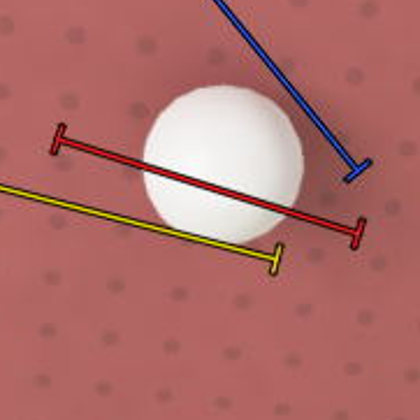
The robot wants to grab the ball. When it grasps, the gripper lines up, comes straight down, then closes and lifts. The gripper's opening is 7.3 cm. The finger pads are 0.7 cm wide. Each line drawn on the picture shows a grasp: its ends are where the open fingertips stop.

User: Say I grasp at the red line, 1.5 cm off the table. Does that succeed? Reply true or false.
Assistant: true
